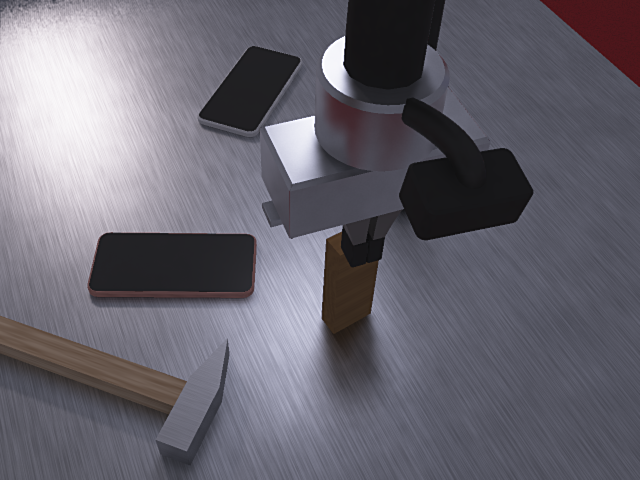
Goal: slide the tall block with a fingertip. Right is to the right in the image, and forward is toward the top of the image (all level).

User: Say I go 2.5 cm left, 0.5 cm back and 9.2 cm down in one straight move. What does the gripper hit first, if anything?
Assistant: Nothing
